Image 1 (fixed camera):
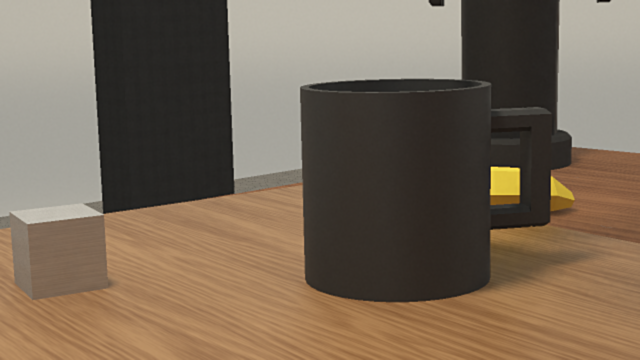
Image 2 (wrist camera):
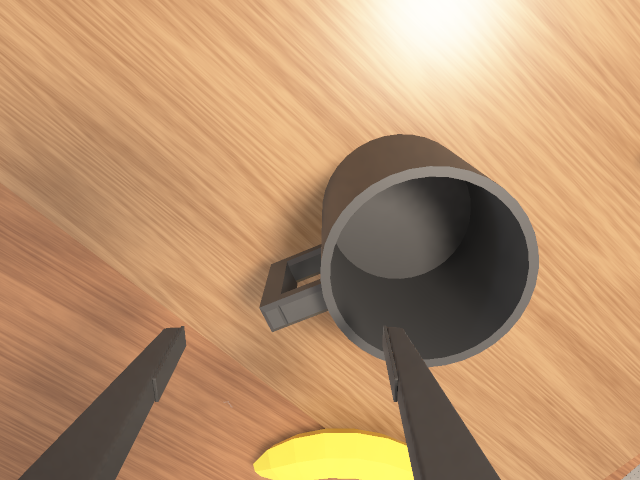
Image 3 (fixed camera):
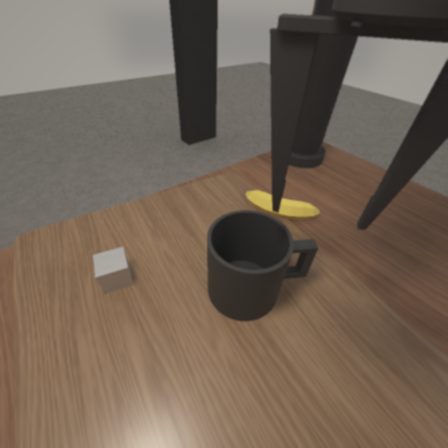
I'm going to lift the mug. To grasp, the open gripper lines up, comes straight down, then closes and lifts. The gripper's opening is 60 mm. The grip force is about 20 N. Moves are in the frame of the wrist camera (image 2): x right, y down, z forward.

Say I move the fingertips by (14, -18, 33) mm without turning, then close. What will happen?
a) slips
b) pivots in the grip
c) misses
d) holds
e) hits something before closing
d
